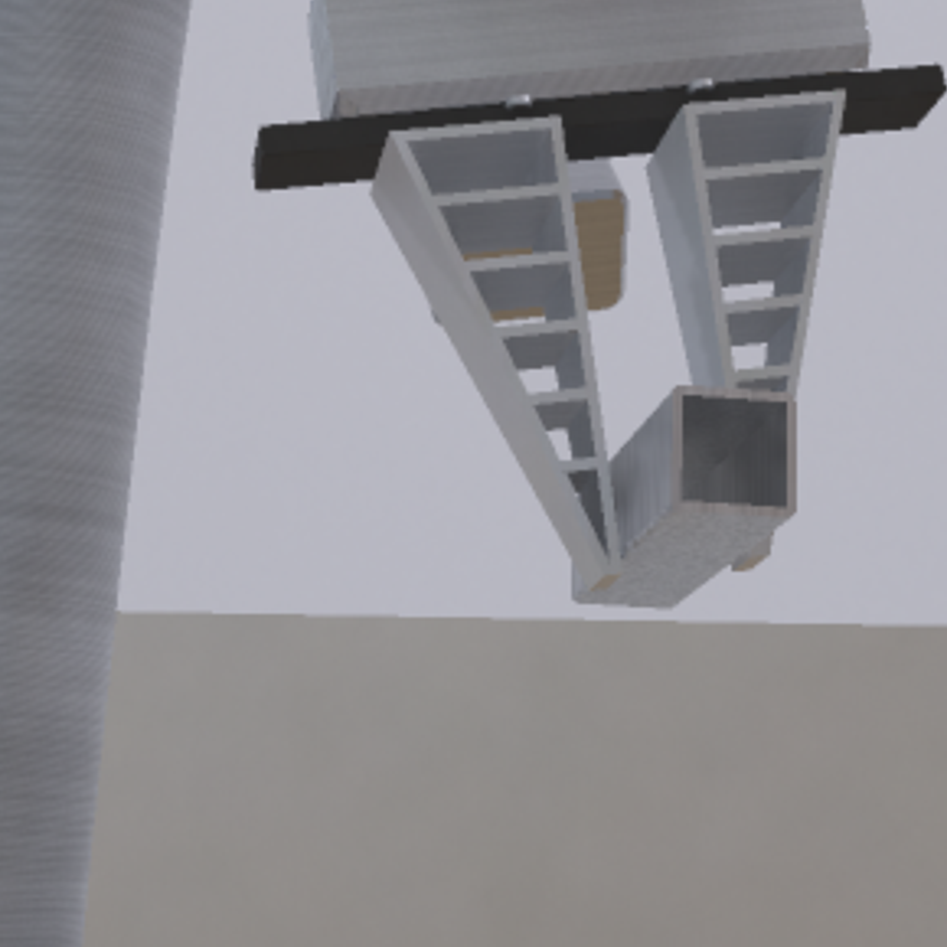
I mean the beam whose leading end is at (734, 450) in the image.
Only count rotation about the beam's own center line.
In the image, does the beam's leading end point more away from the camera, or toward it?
toward
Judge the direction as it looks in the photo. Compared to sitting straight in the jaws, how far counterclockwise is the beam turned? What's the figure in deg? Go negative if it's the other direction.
-11
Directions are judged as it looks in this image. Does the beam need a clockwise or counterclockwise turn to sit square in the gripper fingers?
counterclockwise
